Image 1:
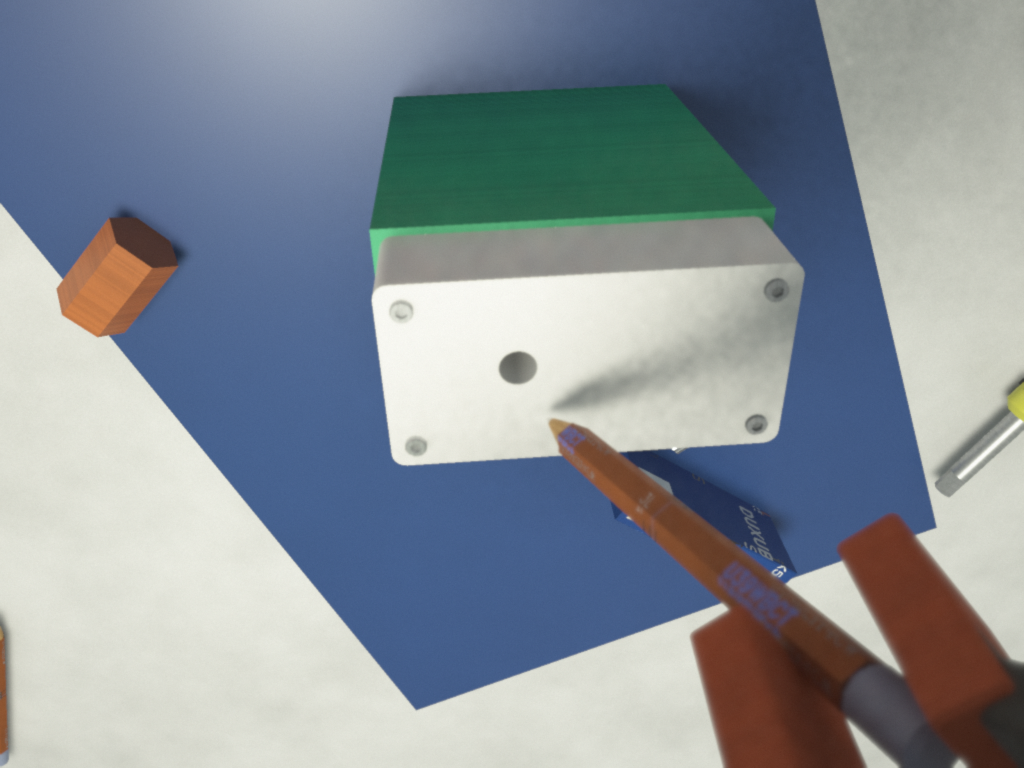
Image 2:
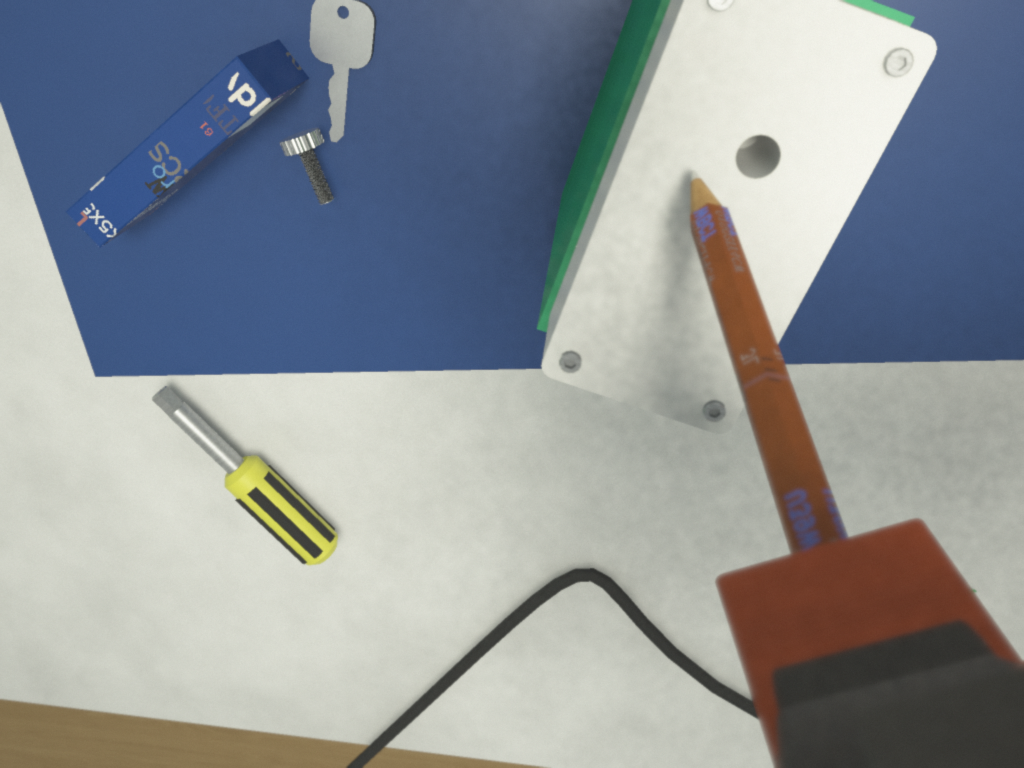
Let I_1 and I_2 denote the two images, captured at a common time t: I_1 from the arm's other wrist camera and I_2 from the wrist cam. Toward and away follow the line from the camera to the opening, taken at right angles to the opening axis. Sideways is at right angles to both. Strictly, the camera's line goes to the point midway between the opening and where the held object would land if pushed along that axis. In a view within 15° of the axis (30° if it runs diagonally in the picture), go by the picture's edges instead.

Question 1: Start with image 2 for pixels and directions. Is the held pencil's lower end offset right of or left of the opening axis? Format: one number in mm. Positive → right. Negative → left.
-11.5
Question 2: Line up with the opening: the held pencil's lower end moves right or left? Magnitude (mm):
right, 11.5 mm
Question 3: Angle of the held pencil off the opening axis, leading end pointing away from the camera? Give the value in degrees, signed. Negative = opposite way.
-21
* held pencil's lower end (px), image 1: (547, 418)
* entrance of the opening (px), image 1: (518, 368)
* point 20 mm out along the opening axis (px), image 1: (525, 422)
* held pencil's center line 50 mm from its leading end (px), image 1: (659, 513)
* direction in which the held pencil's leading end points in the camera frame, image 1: [-0.32, -0.27, 0.91]
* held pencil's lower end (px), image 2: (692, 171)
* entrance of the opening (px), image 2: (758, 156)
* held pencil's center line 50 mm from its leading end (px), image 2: (759, 370)
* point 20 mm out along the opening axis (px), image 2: (775, 187)
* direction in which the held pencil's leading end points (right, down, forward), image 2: [-0.06, -0.75, 0.66]
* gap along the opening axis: 3.4 mm
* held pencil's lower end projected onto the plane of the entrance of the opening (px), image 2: (691, 166)
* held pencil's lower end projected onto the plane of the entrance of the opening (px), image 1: (545, 409)
